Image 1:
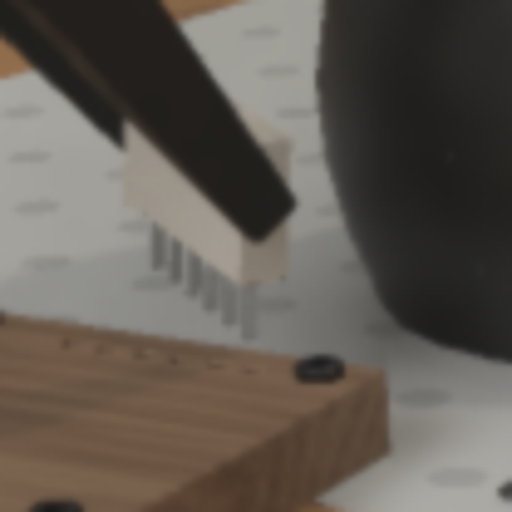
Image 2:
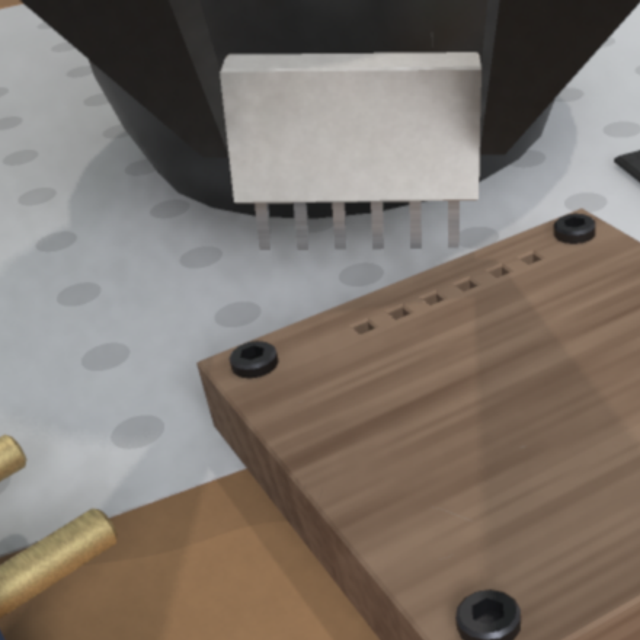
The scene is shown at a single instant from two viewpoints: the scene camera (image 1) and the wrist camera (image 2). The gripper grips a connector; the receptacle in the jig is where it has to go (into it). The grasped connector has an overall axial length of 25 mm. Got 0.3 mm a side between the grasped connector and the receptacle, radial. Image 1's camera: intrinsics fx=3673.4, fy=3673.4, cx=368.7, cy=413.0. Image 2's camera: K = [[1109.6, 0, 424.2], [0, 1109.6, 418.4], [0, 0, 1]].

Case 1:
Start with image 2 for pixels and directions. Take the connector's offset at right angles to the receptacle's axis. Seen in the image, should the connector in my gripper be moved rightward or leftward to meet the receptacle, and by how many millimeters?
Rightward, 11 mm
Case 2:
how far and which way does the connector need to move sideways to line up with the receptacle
11 mm right
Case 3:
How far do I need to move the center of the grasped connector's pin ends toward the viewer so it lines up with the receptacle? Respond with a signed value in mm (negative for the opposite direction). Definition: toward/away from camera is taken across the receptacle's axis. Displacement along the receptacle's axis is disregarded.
12
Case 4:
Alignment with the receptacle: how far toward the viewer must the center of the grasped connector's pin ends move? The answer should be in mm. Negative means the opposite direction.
12
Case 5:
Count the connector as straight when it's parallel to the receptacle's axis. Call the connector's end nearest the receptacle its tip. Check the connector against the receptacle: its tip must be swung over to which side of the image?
Right
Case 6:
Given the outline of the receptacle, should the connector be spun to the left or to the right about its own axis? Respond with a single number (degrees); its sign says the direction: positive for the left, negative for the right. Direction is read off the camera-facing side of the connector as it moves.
-30
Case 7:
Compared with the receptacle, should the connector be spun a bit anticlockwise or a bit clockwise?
anticlockwise
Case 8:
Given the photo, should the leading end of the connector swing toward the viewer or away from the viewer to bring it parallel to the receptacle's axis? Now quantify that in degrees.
away, 3°
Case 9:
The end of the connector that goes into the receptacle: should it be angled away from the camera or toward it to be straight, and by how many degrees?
Away from the camera, 3°
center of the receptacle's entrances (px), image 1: (160, 356)
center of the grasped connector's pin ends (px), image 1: (201, 302)
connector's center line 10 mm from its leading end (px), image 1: (203, 222)
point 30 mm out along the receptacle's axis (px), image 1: (142, 103)
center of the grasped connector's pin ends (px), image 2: (359, 246)
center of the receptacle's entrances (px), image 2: (450, 290)
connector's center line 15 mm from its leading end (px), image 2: (355, 140)
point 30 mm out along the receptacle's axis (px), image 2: (427, 61)
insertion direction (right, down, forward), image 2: [0.10, 0.78, 0.62]
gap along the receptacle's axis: 1 mm
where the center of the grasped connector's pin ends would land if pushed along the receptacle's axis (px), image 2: (361, 256)
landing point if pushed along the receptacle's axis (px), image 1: (201, 313)
